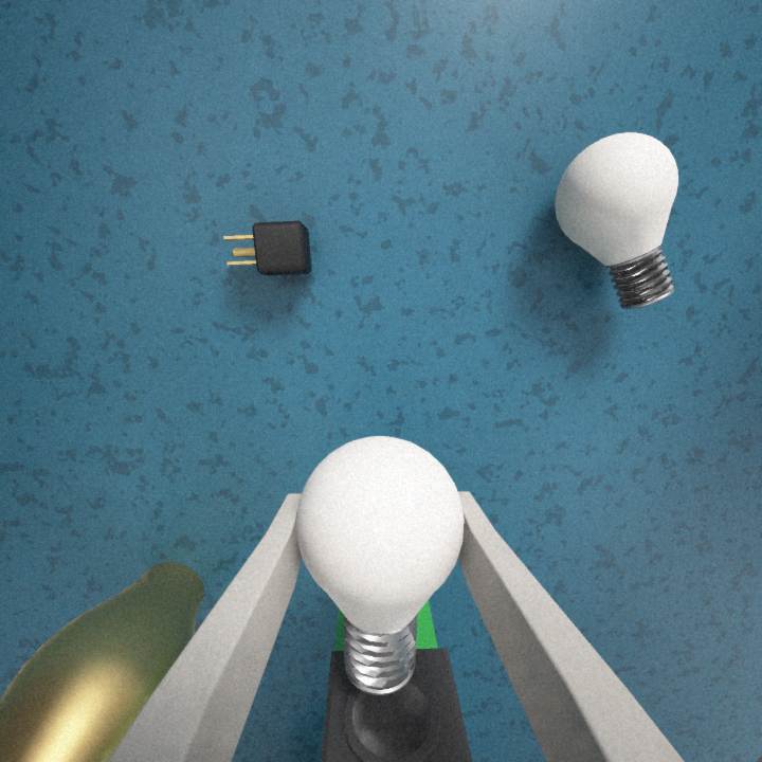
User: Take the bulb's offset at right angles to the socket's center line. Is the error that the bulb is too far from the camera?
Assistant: Yes
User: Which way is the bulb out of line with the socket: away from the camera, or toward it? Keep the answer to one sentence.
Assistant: It is out of line away from the camera.
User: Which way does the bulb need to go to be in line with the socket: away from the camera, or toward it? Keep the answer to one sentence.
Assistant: It needs to go toward the camera.
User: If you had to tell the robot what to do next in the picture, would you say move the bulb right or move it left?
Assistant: I'd say move it right.
